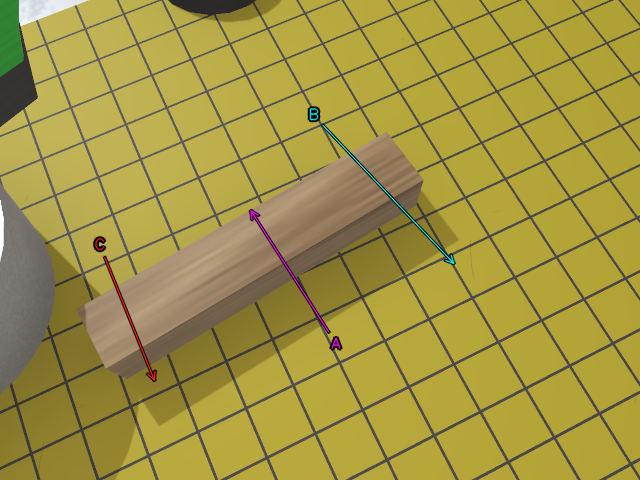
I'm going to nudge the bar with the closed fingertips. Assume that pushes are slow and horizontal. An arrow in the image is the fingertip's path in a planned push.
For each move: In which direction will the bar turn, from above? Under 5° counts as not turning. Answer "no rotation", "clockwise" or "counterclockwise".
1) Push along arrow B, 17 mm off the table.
clockwise
